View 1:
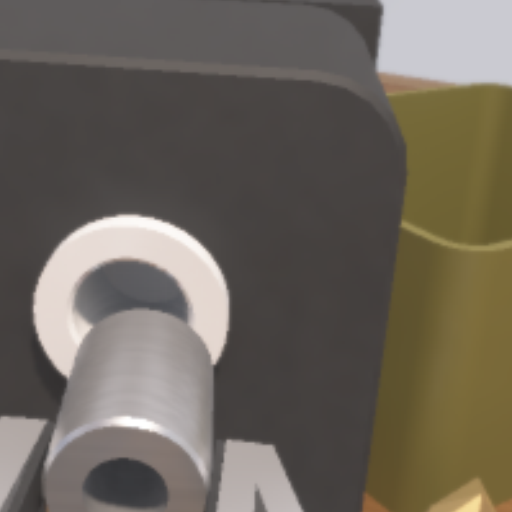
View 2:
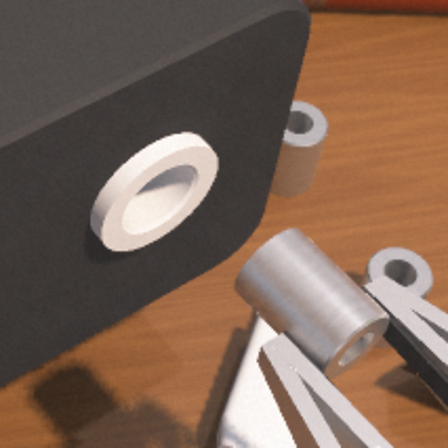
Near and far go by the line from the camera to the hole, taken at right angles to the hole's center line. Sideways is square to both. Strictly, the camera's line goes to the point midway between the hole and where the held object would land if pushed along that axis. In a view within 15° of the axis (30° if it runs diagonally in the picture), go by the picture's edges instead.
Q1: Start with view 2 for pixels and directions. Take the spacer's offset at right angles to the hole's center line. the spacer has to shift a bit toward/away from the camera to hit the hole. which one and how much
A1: away, 2.2 mm
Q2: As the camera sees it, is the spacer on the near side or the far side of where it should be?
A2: the near side
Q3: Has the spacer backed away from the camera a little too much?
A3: No
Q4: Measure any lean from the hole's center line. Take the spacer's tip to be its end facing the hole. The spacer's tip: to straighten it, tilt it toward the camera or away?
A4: Away, by 2°.
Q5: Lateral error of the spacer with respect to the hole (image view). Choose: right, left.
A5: Right
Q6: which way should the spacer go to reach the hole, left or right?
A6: left
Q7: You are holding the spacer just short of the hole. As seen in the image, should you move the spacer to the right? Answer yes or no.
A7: No
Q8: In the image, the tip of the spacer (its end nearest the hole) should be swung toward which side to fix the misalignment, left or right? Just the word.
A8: right
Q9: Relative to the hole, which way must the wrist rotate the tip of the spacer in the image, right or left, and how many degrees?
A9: Right, 3 degrees
